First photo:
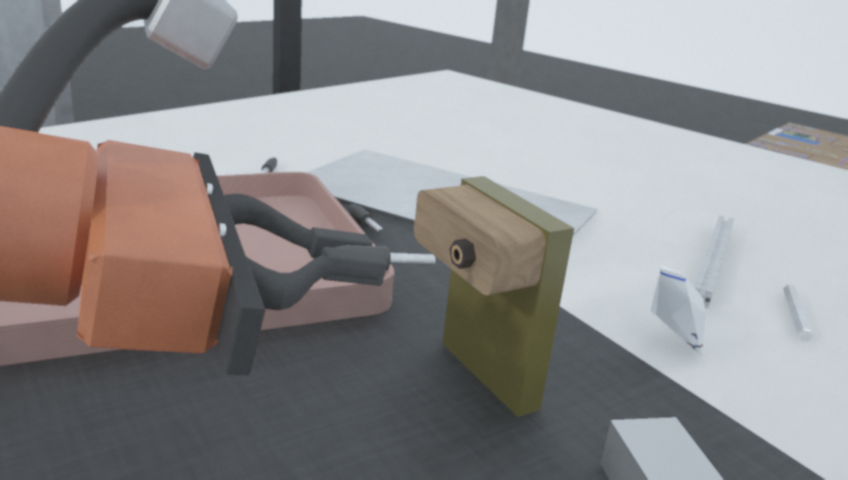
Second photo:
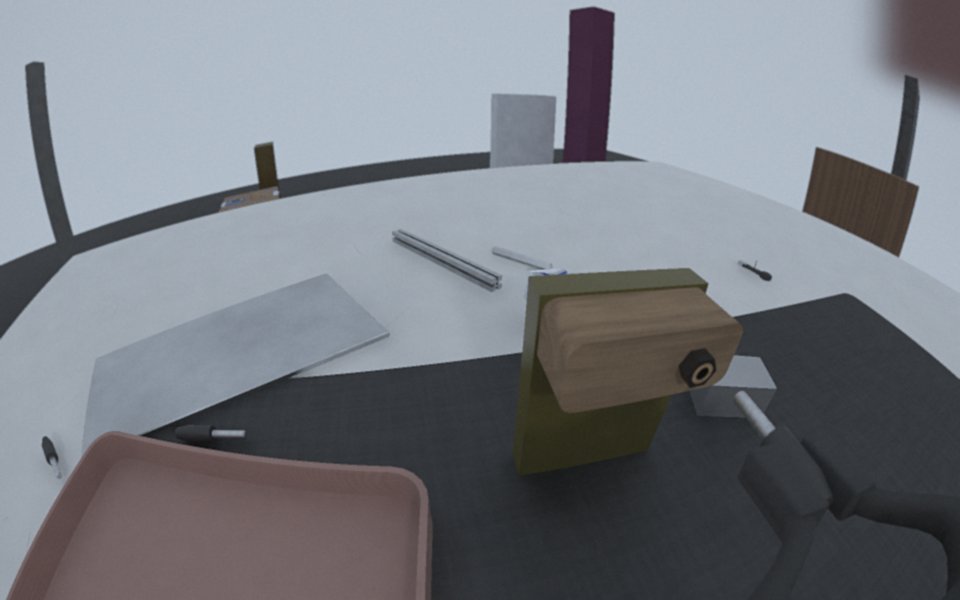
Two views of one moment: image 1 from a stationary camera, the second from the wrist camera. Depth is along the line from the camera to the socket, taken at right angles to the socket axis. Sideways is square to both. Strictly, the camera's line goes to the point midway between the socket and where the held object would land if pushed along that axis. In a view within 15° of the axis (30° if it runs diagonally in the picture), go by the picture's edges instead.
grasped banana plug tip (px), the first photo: (434, 260)
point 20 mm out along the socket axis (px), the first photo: (409, 262)
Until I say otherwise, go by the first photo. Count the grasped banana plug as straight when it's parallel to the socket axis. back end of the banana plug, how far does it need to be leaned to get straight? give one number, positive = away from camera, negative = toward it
-5°
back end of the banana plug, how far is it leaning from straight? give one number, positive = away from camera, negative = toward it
+5°
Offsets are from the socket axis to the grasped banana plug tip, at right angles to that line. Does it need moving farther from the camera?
Yes.
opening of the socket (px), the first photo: (456, 254)
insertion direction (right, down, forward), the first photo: [0.86, -0.13, 0.49]
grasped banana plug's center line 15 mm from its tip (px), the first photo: (394, 259)
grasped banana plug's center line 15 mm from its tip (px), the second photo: (767, 432)
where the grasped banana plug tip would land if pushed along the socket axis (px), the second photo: (713, 367)
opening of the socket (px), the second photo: (702, 373)
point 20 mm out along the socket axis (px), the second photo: (743, 423)
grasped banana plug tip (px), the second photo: (738, 396)
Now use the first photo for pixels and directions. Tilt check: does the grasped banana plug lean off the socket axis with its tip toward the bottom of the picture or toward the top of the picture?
down
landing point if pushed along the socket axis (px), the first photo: (462, 255)
